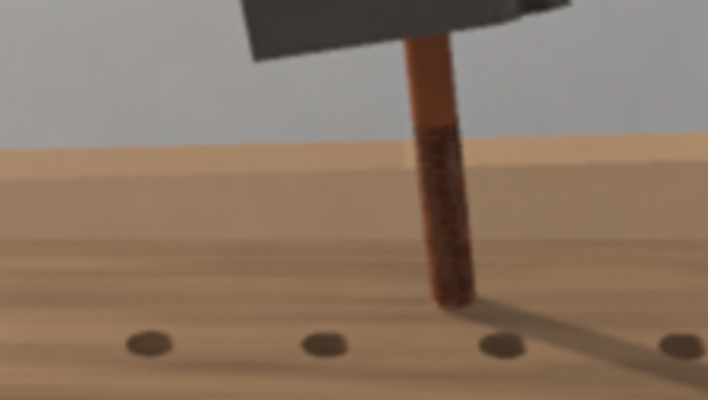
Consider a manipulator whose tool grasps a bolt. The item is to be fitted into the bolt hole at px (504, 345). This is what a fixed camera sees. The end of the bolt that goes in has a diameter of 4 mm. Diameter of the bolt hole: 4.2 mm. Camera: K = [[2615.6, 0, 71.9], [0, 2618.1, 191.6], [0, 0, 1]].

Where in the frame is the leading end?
[453, 299]
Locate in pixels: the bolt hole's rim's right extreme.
[529, 346]
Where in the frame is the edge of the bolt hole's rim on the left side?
[478, 344]
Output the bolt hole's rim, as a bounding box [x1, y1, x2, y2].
[478, 332, 529, 358]
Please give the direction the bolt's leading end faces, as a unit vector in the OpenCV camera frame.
[0.15, 0.89, 0.43]
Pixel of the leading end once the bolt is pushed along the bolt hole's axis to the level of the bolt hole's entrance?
[453, 302]
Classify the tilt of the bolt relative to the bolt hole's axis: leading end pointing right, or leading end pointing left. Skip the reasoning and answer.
right
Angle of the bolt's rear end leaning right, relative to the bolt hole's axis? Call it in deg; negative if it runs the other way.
-6.4
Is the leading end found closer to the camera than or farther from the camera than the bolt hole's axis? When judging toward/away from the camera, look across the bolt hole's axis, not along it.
farther
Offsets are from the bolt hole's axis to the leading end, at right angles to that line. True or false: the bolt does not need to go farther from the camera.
True
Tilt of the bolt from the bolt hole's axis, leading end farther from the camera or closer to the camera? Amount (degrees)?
0.9 deg closer
